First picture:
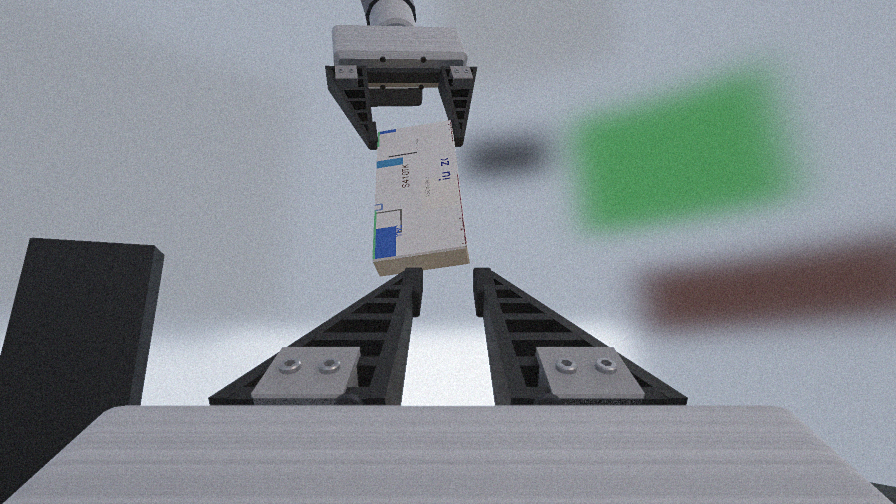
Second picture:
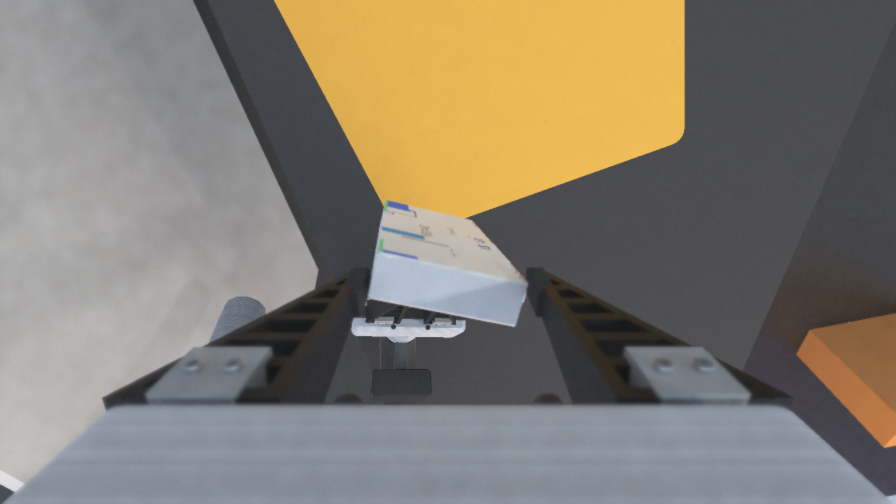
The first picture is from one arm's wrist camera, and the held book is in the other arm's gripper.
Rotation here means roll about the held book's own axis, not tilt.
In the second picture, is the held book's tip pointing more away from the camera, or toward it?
away
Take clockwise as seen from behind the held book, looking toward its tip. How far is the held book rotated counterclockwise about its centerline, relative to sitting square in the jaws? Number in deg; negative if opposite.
-15
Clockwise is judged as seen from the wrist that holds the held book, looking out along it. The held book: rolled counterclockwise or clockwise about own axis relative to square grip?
clockwise
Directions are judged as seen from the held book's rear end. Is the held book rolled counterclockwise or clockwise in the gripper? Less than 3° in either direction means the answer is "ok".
clockwise
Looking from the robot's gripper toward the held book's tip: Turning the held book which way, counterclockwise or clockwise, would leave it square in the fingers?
counterclockwise
